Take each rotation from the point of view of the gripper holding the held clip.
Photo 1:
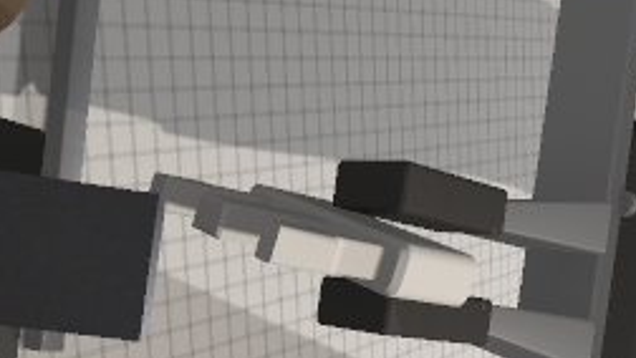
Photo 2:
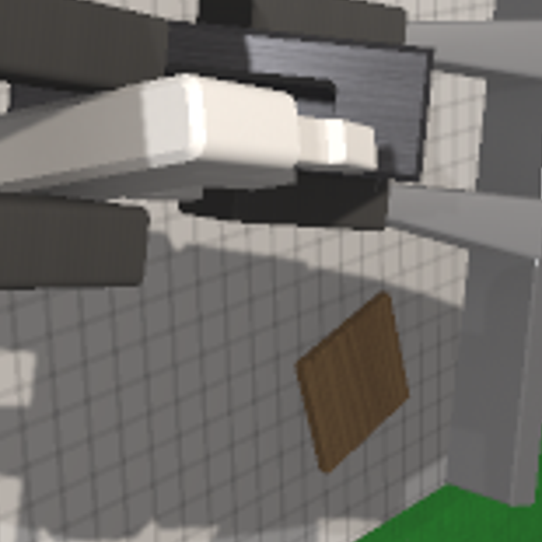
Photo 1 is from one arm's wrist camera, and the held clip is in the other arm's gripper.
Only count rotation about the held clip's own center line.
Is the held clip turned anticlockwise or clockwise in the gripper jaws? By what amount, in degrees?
13 degrees anticlockwise
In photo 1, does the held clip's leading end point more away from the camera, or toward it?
Toward
